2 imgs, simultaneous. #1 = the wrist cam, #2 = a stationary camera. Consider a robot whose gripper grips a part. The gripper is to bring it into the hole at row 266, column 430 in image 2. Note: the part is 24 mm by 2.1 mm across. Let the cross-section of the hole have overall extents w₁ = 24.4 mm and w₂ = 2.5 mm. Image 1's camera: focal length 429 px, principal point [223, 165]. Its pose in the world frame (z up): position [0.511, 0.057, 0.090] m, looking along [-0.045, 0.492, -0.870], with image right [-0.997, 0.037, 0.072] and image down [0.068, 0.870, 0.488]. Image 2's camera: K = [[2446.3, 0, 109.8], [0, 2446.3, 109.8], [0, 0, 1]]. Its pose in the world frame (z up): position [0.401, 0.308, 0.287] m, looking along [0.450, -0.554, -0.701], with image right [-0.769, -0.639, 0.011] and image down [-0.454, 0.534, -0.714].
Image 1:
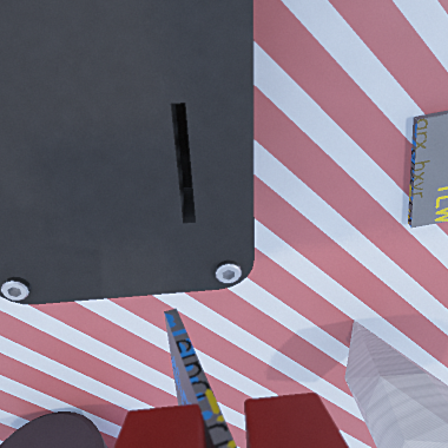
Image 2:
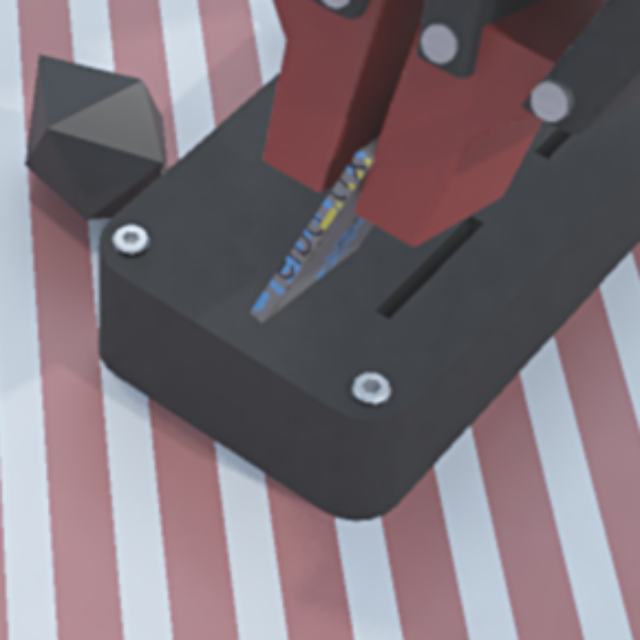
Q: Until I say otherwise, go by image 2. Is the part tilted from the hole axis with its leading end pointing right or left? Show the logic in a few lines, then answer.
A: Leading end at [304, 280]
10 mm back along its center line: [337, 232]
If it were straight, that would be at [309, 229]
The difference has a component of 27.7 px right
At about 7.7 px/mm, that's 27.7 / 7.7 = 3.6 mm
Its back end leans asin(3.6 / 10) = 21° that way, so its leading end points left
Final answer: Left
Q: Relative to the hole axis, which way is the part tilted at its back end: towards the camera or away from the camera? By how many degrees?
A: Away, 5°
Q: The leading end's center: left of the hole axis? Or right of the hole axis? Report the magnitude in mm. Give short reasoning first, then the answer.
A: Leading end at [304, 280], hole at [430, 266]
Gap along the axis ≈ 19.3 mm
Pushed straight in, it lands at [295, 373]
Its miss has a component of 120.7 px left
Scale that way ≈ 7.11 px/mm
Offset = 120.7 / 7.11 = 17.0 mm
Final answer: Left, 17.0 mm
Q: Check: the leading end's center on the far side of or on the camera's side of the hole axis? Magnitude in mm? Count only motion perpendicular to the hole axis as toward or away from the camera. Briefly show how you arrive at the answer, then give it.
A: Image 2: leading end at [304, 280], hole at [430, 266]
Image 1: leading end at [178, 370], hole at [184, 167]
Let g be the gap along the axis, d the offset away from image 2's camera, and s the offset to the right in image 2
s ≈ -17.0 mm
In image 2 it looks -4.5 mm out along the axis: 0.68 g + 0.74 d + 0.03 s = -4.5
In image 1 it looks 34.5 mm out along the axis: 0.49 g - 0.71 d - 0.51 s = 34.5
Solving: g = 19.3 mm, d = -23.1 mm
Final answer: Camera's side, 23.1 mm
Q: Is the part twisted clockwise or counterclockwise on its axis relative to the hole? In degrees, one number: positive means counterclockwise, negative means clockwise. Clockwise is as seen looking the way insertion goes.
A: 0
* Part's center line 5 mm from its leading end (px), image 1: [186, 391]
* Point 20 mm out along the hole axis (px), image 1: [183, 240]
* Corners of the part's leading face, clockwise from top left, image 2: [249, 313], [345, 238], [356, 249], [261, 324]
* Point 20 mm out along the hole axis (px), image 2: [445, 170]
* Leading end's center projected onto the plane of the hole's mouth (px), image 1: [180, 286]
